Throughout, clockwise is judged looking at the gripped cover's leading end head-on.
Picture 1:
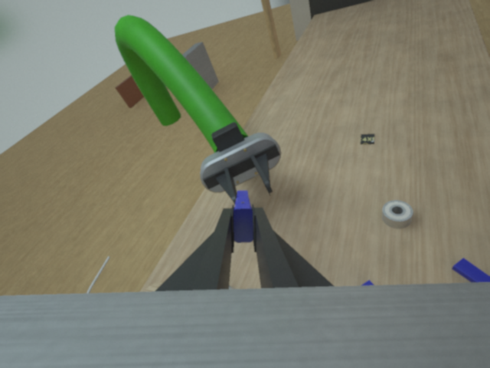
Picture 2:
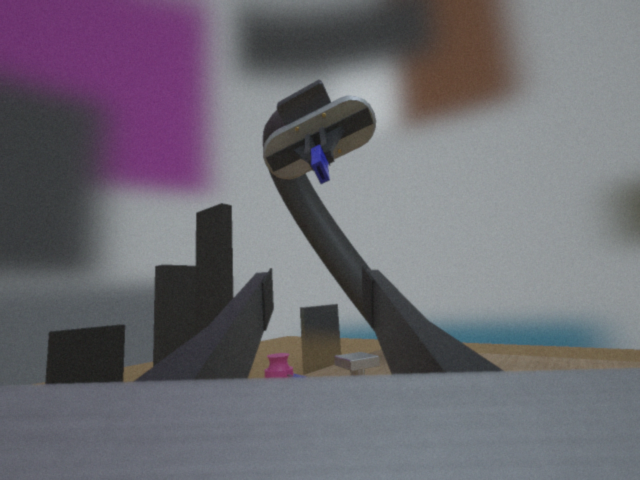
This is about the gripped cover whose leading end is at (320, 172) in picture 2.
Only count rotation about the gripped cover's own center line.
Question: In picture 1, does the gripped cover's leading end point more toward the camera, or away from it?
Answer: away
